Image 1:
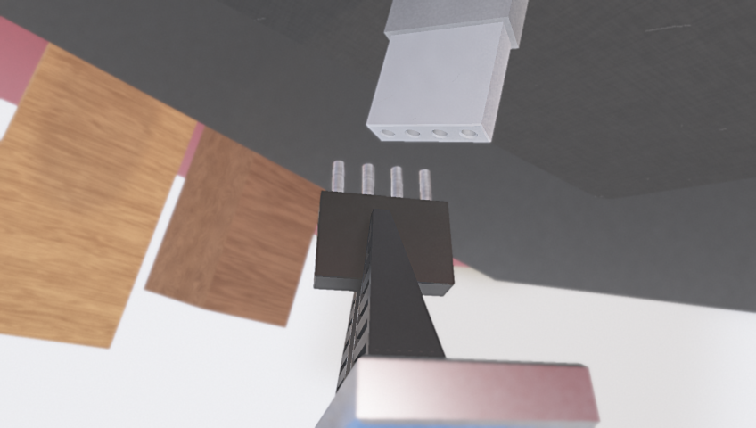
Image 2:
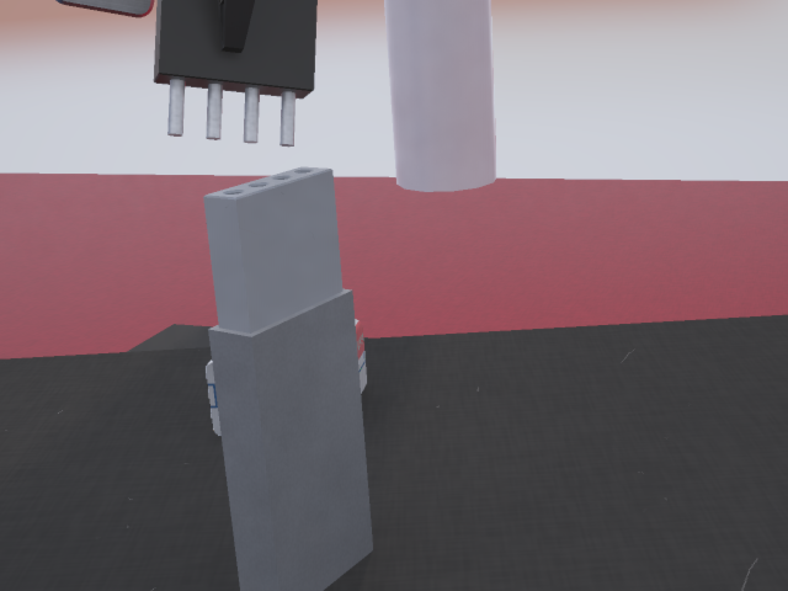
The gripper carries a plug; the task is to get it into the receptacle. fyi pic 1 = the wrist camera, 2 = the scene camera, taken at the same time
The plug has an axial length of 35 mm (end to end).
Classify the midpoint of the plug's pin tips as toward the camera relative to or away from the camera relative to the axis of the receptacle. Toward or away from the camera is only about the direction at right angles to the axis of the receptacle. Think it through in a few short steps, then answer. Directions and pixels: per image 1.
Image 1: leading end at (382, 168), receptacle at (426, 134)
Image 2: leading end at (232, 140), receptacle at (270, 181)
Let g be the gap along the axis, d the offset away from image 1's camera, and s the offset to the right in image 1
s ≈ -9.2 mm
In image 1 it looks 11.7 mm out along the axis: 0.91 g + 0.42 d + 0.02 s = 11.7
In image 2 it looks 9.3 mm out along the axis: 0.98 g - 0.17 d + 0.06 s = 9.3
Solving: g = 10.9 mm, d = 4.7 mm
=> Away

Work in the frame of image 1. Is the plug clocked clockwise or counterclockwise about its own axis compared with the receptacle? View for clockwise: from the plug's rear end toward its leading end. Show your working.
Across its leading end, its midline runs from (333, 163) to (429, 172)
Matched to the receptacle, that would run from (340, 180) to (428, 155)
So it's rolled about 36° clockwise
=> Clockwise

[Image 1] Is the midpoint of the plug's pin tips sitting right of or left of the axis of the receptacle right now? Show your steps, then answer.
Leading end at (382, 168), receptacle at (426, 134)
Gap along the axis ≈ 10.9 mm
Pushed straight in, it lands at (391, 132)
Its miss has a component of 33.4 px left
Scale that way ≈ 3.62 px/mm
Offset = 33.4 / 3.62 = 9.2 mm
=> Left

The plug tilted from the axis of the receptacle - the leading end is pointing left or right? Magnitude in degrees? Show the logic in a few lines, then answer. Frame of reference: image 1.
Leading end at (382, 168)
10 mm back along its center line: (382, 199)
If it were straight, that would be at (373, 202)
The difference has a component of 8.5 px right
At about 3.73 px/mm, that's 8.5 / 3.73 = 2.3 mm
Its rear end leans asin(2.3 / 10) = 13° that way, so its leading end points left
=> Left, 13 degrees

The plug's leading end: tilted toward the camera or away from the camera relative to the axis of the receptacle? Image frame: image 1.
Away

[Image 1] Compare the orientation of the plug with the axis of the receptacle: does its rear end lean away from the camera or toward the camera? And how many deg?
Toward, 16 degrees

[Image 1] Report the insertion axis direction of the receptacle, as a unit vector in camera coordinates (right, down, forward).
[0.25, -0.94, 0.24]

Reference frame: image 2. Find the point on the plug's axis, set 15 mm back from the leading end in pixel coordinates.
(234, 70)

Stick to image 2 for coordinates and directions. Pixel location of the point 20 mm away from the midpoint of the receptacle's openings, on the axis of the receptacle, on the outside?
(261, 91)

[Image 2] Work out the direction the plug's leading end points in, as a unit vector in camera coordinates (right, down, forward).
[-0.03, 1.00, -0.04]

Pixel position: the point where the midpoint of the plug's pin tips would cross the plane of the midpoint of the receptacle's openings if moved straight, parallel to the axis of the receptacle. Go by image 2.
(237, 190)

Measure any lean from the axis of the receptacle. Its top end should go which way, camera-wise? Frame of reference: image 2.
Toward the camera.
